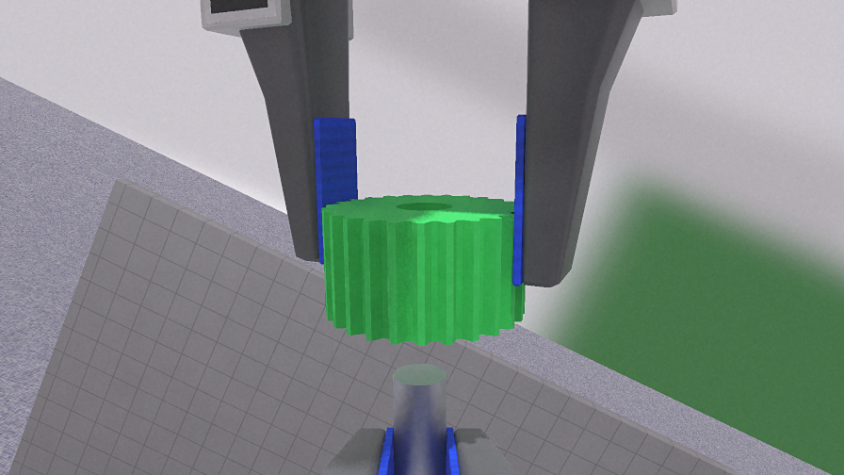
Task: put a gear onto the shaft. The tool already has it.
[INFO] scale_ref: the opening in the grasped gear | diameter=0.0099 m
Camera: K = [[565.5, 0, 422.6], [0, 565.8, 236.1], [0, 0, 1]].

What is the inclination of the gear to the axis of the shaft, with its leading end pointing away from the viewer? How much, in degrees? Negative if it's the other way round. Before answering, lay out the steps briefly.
Leading end at (425, 308)
10 mm back along its center line: (424, 254)
If it were straight, that would be at (425, 253)
The difference has a component of 0.2 px toward the viewer
At about 1.13 px/mm, that's 0.2 / 1.13 = 0.2 mm
Its back end leans asin(0.2 / 10) = 1° that way, so its leading end points away from the viewer
=> 1

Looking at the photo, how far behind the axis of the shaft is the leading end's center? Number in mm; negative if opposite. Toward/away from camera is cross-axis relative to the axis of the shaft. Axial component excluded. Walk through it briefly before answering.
Leading end at (425, 308), shaft at (419, 374)
Gap along the axis ≈ 11.5 mm
Pushed straight on, it lands at (425, 369)
Its miss has a component of 4.3 px away from the viewer
Scale that way ≈ 2.24 px/mm
Offset = 4.3 / 2.24 = 1.9 mm
=> 1.9

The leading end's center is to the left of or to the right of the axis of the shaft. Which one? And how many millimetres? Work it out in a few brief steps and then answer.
Leading end at (425, 308), shaft at (419, 374)
Gap along the axis ≈ 11.5 mm
Pushed straight on, it lands at (425, 369)
Its miss has a component of 5.3 px to the right
Scale that way ≈ 5.55 px/mm
Offset = 5.3 / 5.55 = 1.0 mm
=> 1.0 mm right
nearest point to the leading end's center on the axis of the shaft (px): (419, 311)
